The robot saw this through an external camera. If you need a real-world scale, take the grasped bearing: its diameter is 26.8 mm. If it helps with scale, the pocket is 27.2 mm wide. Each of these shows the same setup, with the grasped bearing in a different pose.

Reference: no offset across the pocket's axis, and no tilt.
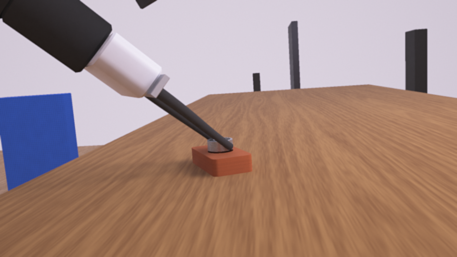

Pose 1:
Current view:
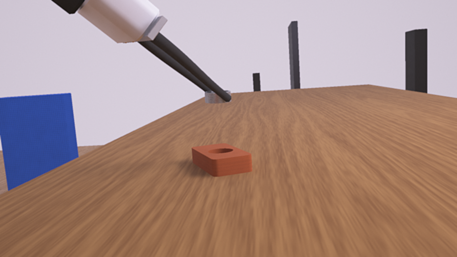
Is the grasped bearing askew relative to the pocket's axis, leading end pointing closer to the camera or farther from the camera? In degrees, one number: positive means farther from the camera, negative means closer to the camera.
3.5
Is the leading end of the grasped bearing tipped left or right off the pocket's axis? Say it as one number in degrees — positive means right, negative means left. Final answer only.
-1.4
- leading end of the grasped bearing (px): [218, 101]
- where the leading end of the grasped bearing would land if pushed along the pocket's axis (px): [221, 151]

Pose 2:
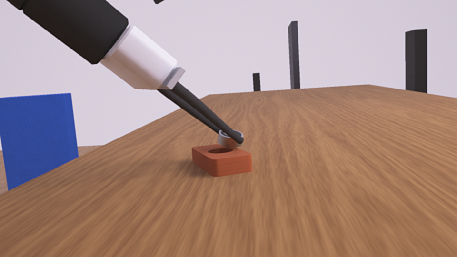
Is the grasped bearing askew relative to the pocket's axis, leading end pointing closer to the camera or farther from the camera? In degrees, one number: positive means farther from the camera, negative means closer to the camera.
12.2
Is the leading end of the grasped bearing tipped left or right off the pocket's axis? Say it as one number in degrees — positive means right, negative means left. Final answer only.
-10.5
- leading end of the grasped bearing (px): [229, 142]
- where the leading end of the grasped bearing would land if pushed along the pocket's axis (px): [230, 148]

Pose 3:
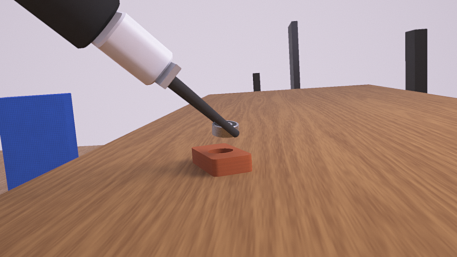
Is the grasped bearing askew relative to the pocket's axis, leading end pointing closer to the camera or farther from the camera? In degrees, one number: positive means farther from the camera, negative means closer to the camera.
9.2
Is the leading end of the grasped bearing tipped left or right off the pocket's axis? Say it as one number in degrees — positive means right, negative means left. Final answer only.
-4.8
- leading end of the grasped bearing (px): [225, 133]
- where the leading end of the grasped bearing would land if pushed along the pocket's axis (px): [226, 153]

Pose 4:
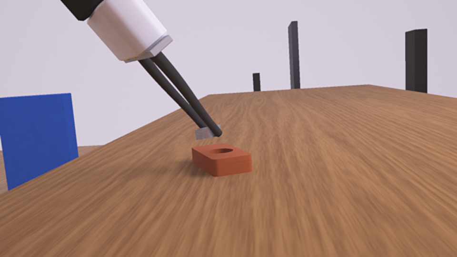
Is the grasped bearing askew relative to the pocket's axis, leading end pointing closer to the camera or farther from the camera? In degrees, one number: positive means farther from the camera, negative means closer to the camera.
-6.3
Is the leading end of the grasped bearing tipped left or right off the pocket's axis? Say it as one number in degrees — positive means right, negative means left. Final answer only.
6.9
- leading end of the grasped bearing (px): [209, 137]
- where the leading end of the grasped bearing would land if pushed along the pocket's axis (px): [210, 154]

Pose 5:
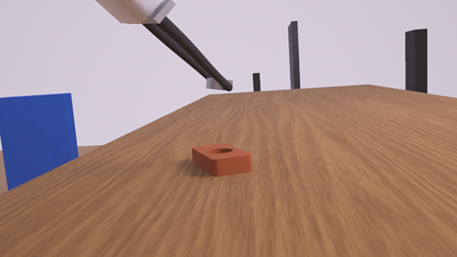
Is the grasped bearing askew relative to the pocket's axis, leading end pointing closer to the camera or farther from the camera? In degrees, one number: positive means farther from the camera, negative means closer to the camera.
-3.7
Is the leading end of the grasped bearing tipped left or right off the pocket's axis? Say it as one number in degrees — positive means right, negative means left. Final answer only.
-10.2
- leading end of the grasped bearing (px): [218, 89]
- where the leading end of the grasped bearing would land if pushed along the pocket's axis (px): [223, 151]

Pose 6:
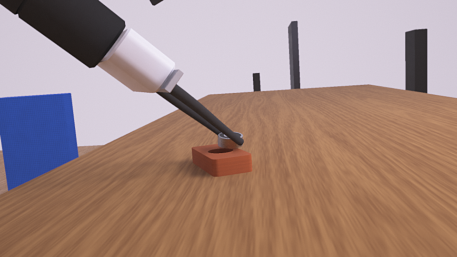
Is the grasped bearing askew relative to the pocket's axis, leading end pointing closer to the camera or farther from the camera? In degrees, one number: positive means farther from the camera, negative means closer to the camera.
8.8
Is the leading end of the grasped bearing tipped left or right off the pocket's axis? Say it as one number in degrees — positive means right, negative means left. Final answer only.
-4.0
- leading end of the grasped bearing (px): [230, 144]
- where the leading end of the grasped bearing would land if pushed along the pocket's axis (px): [230, 149]

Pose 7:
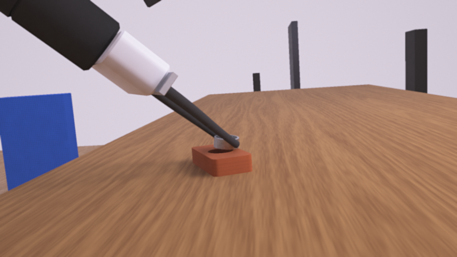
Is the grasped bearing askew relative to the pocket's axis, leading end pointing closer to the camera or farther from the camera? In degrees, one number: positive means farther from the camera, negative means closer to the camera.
2.8
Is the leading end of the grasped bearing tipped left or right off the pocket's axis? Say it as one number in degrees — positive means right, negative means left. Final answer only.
-6.0
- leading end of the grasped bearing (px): [226, 146]
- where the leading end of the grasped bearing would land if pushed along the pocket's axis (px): [226, 149]
